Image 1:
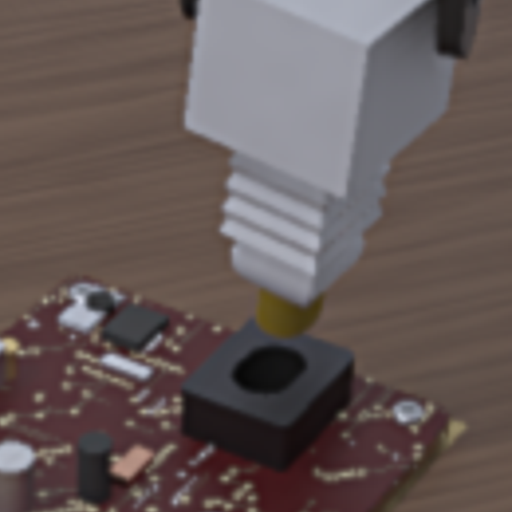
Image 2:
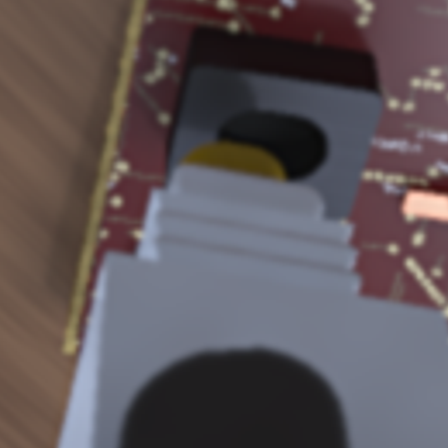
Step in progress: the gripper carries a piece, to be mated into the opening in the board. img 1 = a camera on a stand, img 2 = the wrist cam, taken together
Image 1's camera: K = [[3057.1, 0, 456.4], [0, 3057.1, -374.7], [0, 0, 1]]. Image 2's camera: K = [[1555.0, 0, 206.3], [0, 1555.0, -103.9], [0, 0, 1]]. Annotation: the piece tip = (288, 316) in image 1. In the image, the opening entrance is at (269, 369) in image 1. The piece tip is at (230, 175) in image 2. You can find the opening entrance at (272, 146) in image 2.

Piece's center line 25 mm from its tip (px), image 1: (308, 175)
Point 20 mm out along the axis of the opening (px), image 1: (274, 253)
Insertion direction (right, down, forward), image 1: [-0.06, 0.93, 0.37]
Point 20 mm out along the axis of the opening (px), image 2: (279, 272)
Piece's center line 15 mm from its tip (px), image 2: (234, 263)
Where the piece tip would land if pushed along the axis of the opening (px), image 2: (229, 138)
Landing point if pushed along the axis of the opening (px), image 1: (286, 353)

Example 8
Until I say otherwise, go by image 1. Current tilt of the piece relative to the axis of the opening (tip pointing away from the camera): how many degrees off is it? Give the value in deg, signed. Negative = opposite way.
2

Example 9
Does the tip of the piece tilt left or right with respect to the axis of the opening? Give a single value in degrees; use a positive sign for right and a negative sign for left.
-5

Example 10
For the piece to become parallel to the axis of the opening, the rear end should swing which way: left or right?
Left

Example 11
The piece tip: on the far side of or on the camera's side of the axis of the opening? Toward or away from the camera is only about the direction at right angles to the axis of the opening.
Far side

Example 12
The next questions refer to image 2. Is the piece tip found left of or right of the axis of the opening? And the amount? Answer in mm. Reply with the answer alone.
5 mm left

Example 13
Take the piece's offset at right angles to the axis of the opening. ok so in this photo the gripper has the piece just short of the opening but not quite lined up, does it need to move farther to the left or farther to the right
farther to the right
